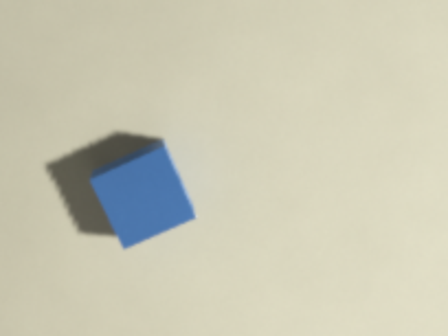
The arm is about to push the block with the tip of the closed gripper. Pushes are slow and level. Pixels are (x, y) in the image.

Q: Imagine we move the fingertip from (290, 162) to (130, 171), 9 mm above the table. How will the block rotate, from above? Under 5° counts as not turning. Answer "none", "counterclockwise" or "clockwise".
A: counterclockwise

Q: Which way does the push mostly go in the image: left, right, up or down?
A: left
